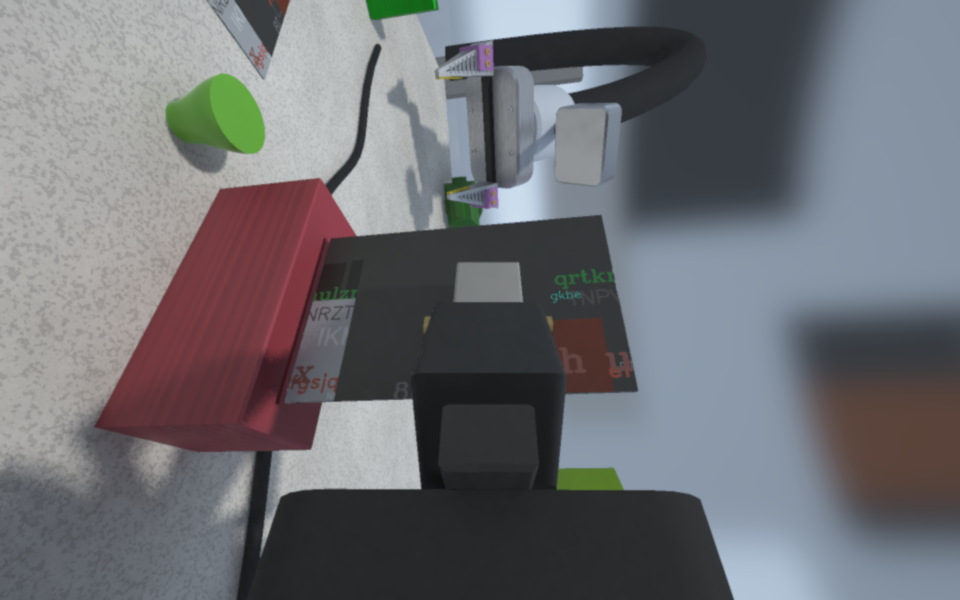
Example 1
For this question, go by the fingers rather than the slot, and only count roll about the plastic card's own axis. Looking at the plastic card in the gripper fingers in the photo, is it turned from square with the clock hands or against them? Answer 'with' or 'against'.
against

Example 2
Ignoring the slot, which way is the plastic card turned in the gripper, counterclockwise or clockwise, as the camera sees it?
It's turned counterclockwise in the gripper.

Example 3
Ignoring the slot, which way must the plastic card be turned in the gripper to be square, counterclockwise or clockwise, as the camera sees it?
It must be turned clockwise in the gripper.
